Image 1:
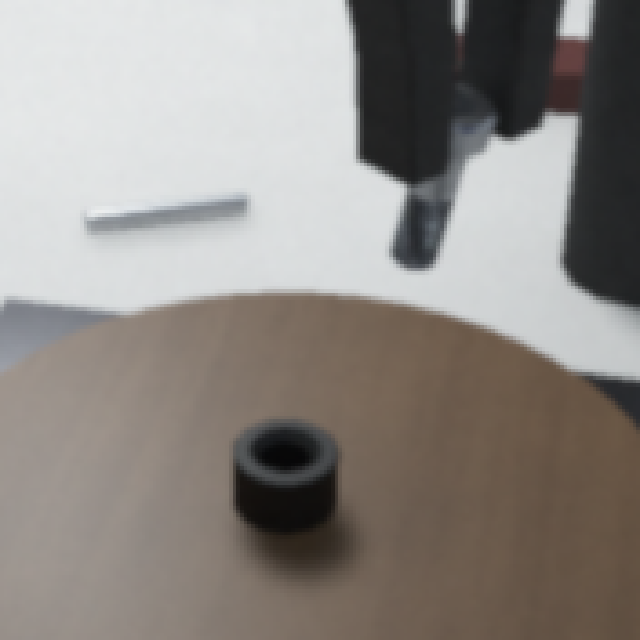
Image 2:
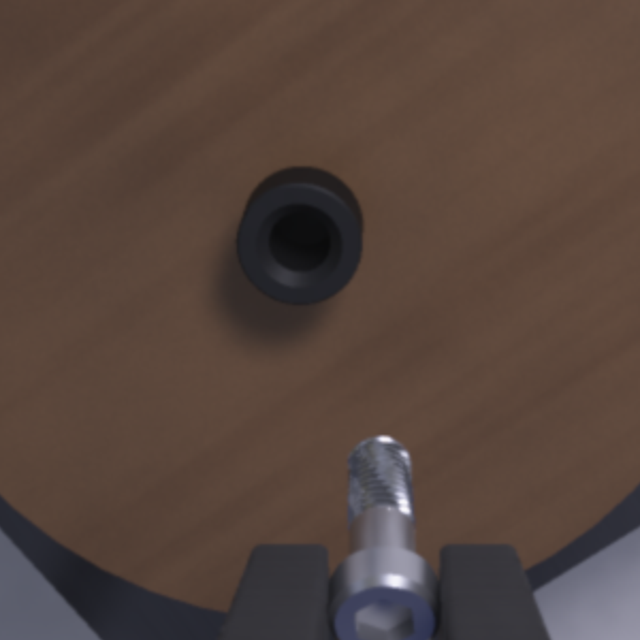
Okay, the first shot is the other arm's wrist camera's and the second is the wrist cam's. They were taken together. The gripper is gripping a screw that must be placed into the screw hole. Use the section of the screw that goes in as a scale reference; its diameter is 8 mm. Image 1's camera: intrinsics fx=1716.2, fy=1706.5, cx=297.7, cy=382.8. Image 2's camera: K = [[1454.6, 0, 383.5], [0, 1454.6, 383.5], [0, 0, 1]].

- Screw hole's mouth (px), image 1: (285,449)
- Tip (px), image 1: (412,256)
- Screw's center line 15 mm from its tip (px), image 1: (434,183)
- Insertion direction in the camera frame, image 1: [-0.02, 0.81, 0.59]
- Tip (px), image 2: (379,460)
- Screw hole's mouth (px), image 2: (299,245)
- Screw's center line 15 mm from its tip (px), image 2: (381,536)
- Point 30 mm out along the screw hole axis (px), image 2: (286,309)
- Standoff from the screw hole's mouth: 42.5 mm
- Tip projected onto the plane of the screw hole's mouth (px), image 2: (380,345)
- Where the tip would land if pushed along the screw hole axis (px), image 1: (398,463)

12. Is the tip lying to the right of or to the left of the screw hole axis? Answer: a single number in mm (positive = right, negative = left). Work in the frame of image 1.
19.7

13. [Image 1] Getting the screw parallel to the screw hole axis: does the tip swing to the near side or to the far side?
Near side

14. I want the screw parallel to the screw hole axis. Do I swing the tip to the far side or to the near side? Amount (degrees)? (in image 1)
Near side, 7.4 degrees

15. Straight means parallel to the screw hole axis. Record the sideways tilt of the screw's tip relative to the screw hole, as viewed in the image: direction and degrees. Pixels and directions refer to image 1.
Left, 9.3°

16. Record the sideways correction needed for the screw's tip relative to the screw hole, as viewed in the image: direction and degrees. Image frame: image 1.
Right, 9.3°

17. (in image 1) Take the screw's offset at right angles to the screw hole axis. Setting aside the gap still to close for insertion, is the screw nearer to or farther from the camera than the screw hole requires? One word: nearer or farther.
nearer

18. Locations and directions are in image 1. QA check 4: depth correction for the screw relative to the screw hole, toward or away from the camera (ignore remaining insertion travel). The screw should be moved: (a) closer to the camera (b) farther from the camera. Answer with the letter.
b

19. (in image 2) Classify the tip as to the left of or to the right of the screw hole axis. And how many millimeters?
Right, 13.5 mm
